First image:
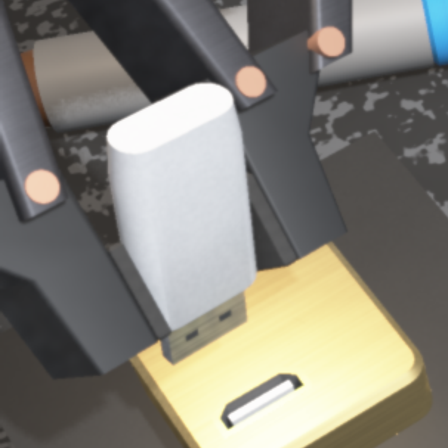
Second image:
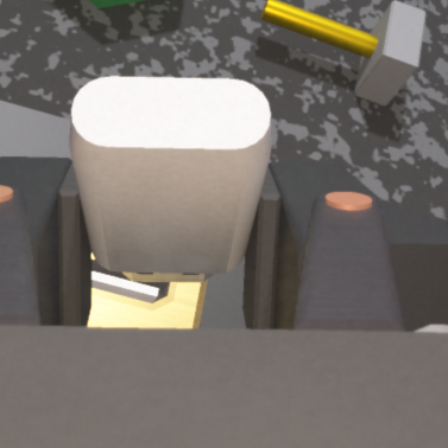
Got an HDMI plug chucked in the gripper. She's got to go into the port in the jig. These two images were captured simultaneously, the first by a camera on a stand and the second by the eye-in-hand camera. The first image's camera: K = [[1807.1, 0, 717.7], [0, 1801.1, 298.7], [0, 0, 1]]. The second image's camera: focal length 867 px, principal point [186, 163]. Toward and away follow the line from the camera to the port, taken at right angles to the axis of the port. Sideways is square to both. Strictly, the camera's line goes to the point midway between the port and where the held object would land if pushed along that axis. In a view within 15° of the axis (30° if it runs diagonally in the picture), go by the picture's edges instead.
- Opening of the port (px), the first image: [259, 398]
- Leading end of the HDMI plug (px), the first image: [202, 336]
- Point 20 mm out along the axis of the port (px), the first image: [231, 330]
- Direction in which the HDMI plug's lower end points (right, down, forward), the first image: [-0.10, 0.70, 0.70]
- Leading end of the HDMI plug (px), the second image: [168, 267]
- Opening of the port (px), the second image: [124, 281]
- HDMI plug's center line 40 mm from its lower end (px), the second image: [170, 133]
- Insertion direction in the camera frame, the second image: [-0.23, 0.46, 0.86]
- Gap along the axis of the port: 17.8 mm
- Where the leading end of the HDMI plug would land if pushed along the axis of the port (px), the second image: [144, 307]
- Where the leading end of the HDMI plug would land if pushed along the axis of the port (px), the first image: [228, 396]
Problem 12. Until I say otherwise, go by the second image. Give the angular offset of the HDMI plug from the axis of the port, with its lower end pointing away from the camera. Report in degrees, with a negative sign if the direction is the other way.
7
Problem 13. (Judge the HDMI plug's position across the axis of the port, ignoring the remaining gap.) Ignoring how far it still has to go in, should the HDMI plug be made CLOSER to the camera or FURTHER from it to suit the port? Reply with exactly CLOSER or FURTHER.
FURTHER
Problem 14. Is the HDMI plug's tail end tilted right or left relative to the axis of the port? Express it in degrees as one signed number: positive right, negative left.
-10
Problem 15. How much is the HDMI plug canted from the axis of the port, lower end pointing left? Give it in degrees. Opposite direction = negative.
-10
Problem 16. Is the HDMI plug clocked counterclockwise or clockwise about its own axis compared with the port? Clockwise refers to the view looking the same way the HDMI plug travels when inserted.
Counterclockwise
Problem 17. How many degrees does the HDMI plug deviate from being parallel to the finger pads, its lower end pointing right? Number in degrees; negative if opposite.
0
